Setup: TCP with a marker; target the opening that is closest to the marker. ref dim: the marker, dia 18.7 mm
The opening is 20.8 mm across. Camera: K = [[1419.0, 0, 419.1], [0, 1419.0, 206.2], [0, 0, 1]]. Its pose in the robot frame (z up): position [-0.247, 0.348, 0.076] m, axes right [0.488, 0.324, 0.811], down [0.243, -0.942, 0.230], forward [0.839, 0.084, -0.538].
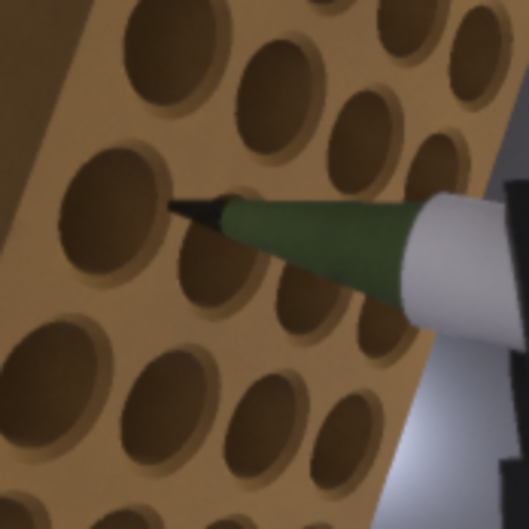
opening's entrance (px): (118, 214)
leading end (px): (170, 205)
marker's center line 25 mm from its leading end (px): (312, 235)
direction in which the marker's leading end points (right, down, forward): [-0.89, -0.17, 0.43]
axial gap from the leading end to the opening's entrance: 13.0 mm
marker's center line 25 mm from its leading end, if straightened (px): (297, 246)
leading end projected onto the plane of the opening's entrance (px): (110, 186)
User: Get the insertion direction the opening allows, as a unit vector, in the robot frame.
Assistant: [0.00, 0.00, -1.00]
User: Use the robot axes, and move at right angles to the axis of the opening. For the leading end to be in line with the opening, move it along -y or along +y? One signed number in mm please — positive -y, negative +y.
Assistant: 3.8
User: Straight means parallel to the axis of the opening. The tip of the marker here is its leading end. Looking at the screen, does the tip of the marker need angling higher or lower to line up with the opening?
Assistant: Higher
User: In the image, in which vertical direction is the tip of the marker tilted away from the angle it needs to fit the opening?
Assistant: Down
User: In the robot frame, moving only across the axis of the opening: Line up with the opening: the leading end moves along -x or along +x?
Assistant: +x
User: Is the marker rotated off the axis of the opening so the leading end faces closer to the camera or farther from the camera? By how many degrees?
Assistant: 7° closer
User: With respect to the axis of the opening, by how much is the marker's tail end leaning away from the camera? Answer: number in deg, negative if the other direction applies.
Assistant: 7
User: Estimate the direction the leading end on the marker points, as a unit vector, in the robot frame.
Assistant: [-0.11, -0.09, -0.99]
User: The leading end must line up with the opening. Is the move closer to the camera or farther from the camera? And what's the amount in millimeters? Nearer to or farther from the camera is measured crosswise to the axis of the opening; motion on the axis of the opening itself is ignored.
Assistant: 3.5 mm farther
